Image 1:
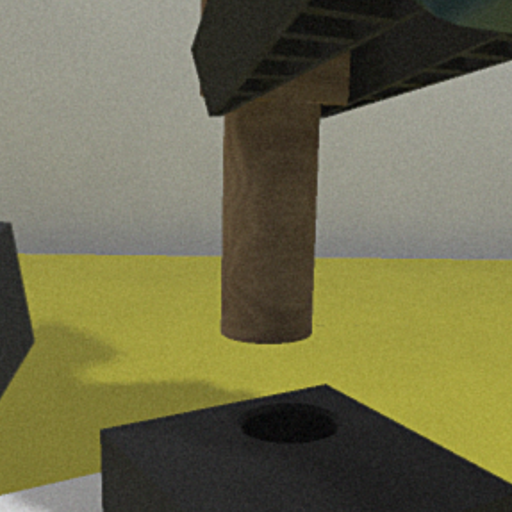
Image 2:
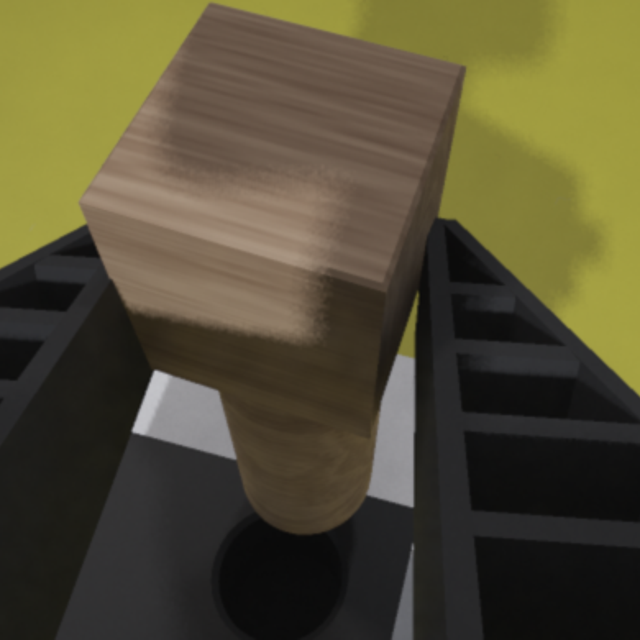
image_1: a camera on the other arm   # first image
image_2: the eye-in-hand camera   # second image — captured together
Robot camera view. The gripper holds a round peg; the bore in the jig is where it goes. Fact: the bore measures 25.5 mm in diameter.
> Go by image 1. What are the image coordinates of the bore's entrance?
(290, 422)
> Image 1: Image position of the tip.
(266, 331)
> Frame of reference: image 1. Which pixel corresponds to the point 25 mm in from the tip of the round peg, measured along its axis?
(268, 243)
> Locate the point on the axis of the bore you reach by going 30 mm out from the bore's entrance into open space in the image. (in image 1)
(292, 314)
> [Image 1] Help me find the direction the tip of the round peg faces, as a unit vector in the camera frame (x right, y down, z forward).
[-0.05, 0.98, 0.20]
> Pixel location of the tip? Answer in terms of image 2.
(307, 468)
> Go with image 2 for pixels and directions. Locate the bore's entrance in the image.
(280, 574)
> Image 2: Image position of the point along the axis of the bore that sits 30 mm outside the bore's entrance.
(269, 536)
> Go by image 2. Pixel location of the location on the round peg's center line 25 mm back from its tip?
(304, 418)
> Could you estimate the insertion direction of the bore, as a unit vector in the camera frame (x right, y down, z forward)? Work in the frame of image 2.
[-0.03, 0.56, 0.83]
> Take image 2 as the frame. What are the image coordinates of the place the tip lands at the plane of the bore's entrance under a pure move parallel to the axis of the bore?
(310, 500)
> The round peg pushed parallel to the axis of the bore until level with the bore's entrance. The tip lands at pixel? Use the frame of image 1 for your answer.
(265, 402)
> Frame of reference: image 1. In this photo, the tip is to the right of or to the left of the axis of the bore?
Left
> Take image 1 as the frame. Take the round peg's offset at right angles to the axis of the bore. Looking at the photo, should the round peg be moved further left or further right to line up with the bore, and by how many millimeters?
Further right, 6.9 mm
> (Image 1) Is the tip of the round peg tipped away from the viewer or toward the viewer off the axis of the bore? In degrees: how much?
1 degree toward
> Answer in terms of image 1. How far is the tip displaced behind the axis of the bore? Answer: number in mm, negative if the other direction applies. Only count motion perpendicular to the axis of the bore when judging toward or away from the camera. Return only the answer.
14.8
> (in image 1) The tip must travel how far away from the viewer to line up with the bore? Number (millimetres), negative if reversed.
-14.8
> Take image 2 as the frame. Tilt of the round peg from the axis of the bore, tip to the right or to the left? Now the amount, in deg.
1 degree left
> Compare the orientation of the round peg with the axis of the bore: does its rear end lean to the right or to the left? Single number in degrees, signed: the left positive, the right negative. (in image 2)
-1
